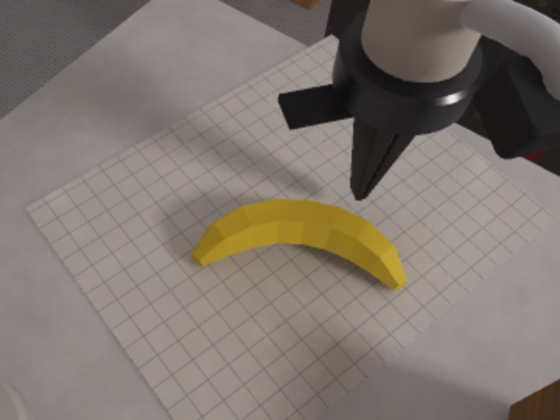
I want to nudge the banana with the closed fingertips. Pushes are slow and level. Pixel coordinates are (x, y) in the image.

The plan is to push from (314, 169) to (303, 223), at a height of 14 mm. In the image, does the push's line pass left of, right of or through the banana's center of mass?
Through it

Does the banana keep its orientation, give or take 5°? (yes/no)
yes
